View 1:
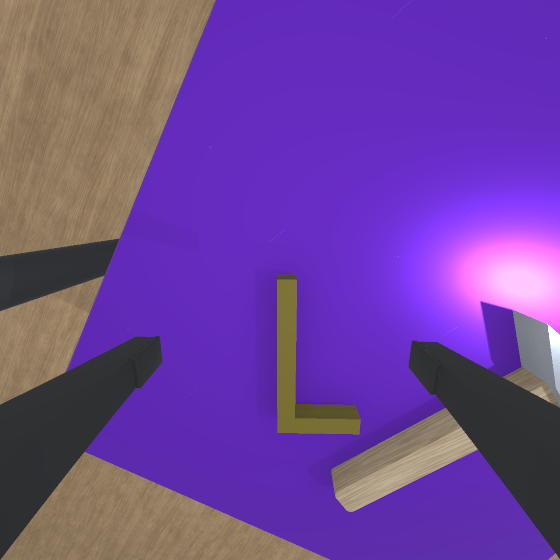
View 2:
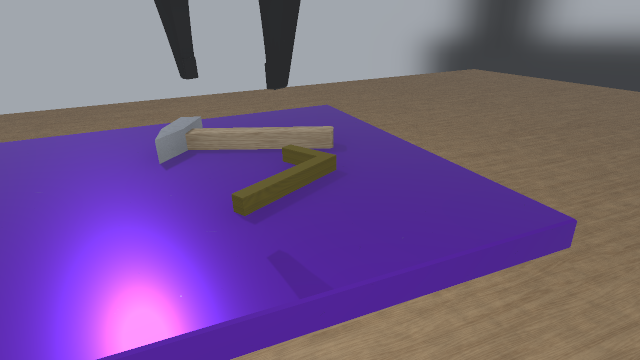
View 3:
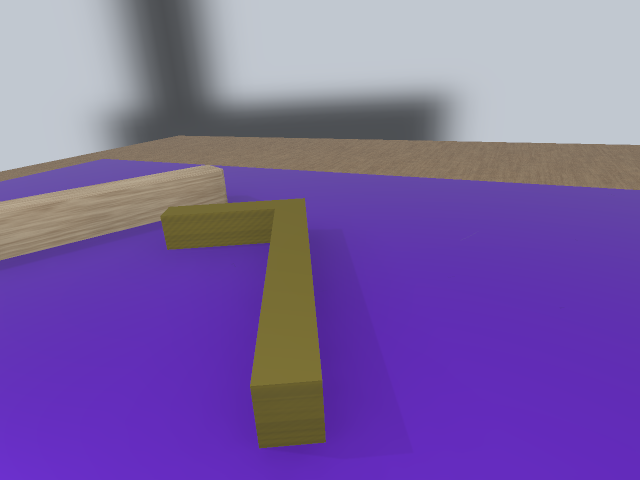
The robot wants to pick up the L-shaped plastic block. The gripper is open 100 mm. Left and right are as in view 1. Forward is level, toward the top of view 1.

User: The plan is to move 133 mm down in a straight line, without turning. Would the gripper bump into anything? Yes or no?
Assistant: Yes
